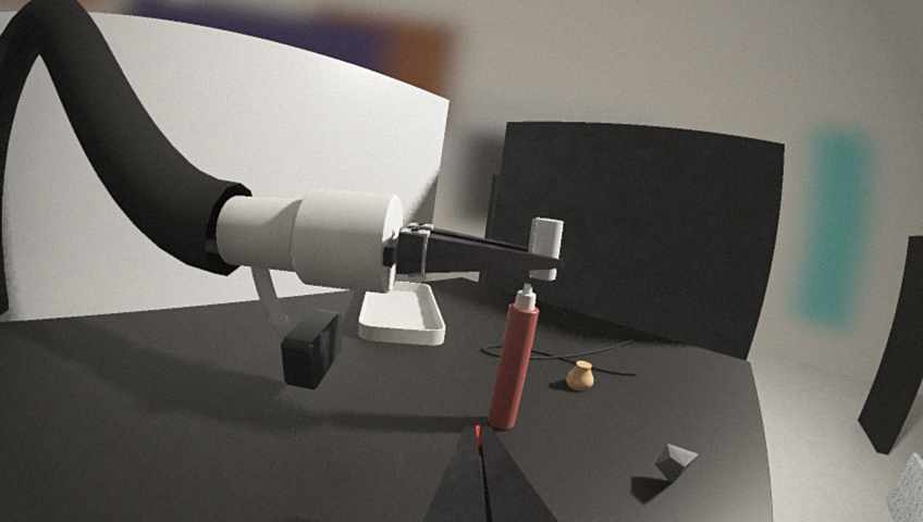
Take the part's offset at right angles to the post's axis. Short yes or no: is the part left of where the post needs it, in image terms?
No

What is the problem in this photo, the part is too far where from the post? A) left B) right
B
